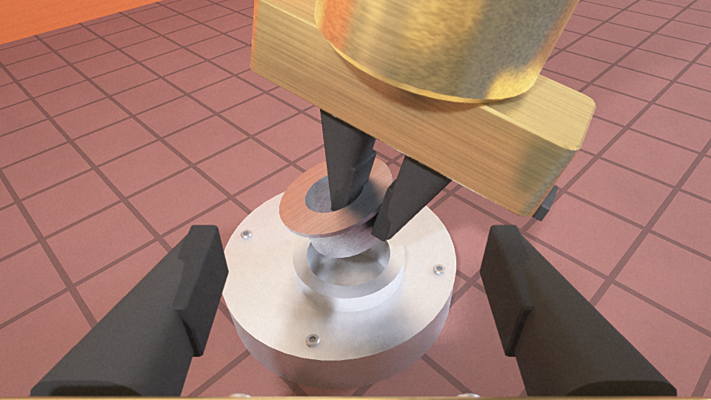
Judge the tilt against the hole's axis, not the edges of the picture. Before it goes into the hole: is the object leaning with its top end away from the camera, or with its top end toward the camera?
away
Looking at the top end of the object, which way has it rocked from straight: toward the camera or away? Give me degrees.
Away from the camera, 3°
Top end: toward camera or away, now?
away
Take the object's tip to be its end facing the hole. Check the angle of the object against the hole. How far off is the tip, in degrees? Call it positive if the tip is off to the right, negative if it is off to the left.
+15°
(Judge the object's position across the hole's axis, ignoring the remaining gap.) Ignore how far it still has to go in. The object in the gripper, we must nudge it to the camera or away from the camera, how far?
To the camera, 5 mm.
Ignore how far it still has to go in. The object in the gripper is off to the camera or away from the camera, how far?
Away from the camera, 5 mm.
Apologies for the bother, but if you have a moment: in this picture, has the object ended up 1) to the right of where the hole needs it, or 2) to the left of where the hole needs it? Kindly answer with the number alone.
1
